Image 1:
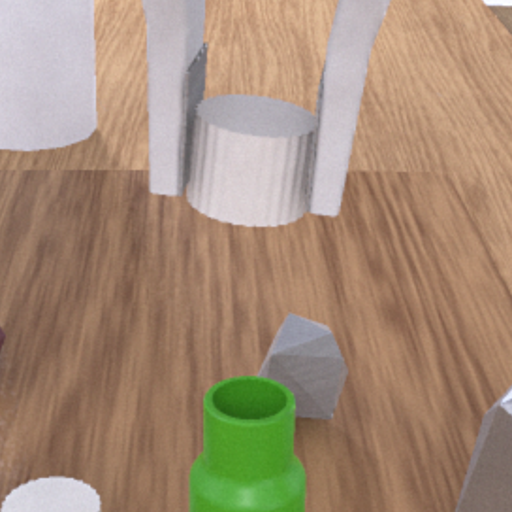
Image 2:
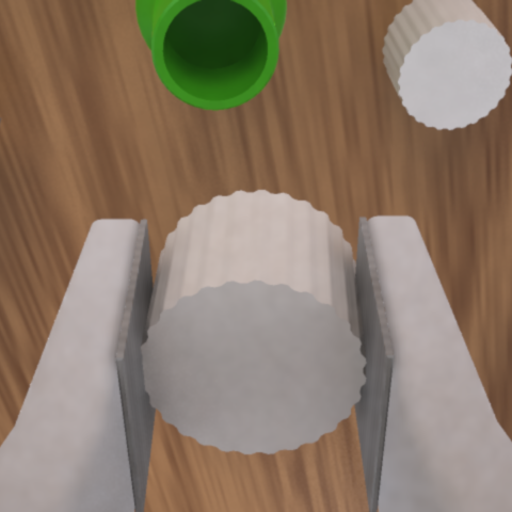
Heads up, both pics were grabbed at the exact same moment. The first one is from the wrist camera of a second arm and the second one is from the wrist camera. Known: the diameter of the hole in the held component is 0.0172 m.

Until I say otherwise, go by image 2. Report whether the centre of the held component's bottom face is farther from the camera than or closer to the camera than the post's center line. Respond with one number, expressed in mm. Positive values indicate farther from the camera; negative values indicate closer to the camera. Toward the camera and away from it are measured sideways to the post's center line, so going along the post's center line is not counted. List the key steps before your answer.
Image 2: leading end at (257, 277), post at (215, 51)
Image 1: leading end at (246, 201), post at (249, 398)
Let g be the gap along the axis, d the offset away from image 2's camera, and s the offset to the right in image 2
s ≈ 1.9 mm
In image 2 it looks 24.0 mm out along the axis: 0.35 g + 0.94 d - 0.02 s = 24.0
In image 1 it looks 35.1 mm out along the axis: 0.85 g + 0.53 d + 0.02 s = 35.1
Solving: g = 33.0 mm, d = 13.3 mm
Answer: 13.3
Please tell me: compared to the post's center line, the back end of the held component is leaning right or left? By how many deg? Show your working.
Leading end at (257, 277)
10 mm back along its center line: (254, 333)
If it were straight, that would be at (264, 332)
The difference has a component of 9.9 px left
At about 9.92 px/mm, that's 9.9 / 9.92 = 1.0 mm
Its back end leans asin(1.0 / 10) = 6° that way, so its leading end points right
Answer: 6° left
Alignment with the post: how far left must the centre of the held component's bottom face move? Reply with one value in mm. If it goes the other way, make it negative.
1.9
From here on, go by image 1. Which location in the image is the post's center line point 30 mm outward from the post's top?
(253, 247)
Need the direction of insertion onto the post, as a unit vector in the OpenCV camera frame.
[-0.02, 0.91, 0.41]
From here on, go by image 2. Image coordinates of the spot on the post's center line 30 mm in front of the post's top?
(225, 156)
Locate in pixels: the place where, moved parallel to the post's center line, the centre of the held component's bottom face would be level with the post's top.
(240, 143)
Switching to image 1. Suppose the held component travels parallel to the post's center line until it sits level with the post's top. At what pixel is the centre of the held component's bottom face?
(242, 360)
